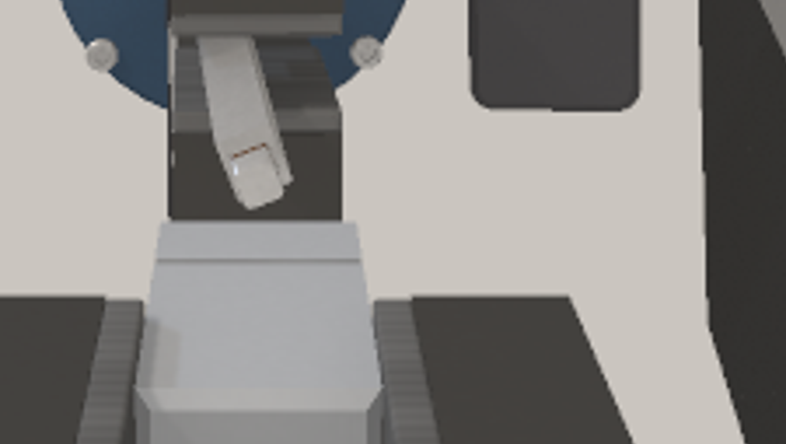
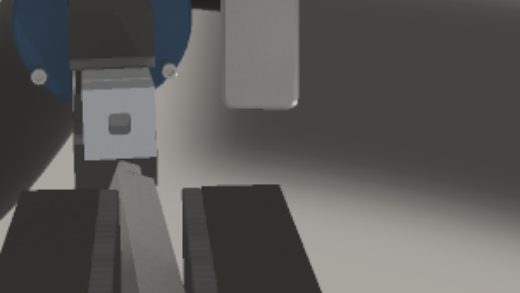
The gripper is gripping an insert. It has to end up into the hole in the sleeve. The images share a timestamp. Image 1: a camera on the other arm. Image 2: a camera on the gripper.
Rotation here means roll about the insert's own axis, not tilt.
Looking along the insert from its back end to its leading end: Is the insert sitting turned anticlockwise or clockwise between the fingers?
Clockwise
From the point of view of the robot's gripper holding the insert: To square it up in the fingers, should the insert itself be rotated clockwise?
No
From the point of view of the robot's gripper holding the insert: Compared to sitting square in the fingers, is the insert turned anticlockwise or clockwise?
Clockwise
